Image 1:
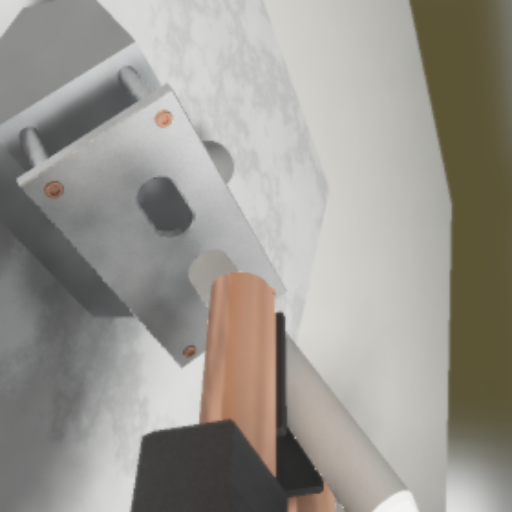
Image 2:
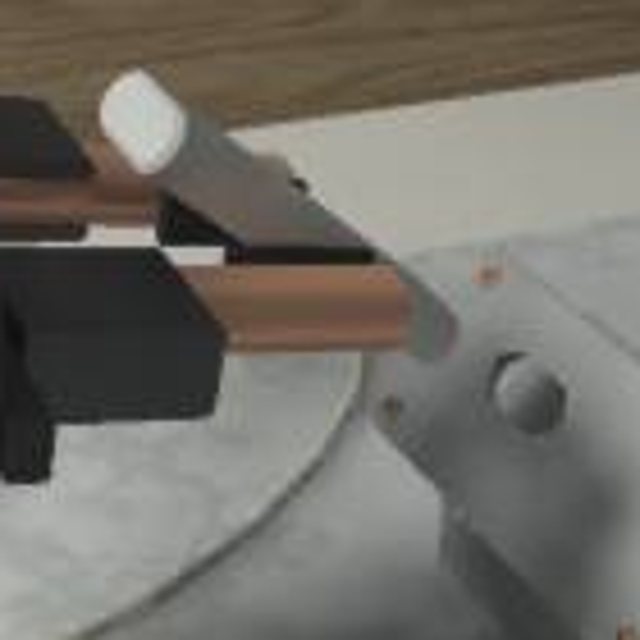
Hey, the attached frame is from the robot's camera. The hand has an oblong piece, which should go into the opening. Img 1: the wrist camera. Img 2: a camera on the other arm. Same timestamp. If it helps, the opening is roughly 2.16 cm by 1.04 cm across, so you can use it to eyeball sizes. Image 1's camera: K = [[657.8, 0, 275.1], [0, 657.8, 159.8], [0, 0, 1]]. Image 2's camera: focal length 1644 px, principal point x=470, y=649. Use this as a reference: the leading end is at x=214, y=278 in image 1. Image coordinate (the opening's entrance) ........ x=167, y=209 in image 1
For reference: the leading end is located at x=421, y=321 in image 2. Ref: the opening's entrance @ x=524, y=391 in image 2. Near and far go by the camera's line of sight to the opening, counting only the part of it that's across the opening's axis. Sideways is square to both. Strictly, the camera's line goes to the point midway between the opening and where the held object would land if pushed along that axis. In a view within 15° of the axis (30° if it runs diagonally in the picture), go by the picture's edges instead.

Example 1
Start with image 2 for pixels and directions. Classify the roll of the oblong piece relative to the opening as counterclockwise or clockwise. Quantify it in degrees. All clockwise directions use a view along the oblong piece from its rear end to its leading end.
2° clockwise

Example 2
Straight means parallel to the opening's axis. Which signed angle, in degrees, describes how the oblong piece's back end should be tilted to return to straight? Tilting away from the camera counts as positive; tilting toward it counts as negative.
+2°

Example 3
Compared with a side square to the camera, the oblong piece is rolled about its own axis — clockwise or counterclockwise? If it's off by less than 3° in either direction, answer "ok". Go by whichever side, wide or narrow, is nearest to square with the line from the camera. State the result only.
Clockwise

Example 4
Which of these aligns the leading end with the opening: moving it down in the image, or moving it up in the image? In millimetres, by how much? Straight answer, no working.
0 mm
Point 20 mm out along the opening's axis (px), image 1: x=197, y=253
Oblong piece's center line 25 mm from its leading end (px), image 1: x=269, y=354
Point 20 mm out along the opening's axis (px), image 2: x=456, y=345
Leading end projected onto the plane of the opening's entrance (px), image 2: x=524, y=392
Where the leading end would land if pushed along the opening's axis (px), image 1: x=167, y=209
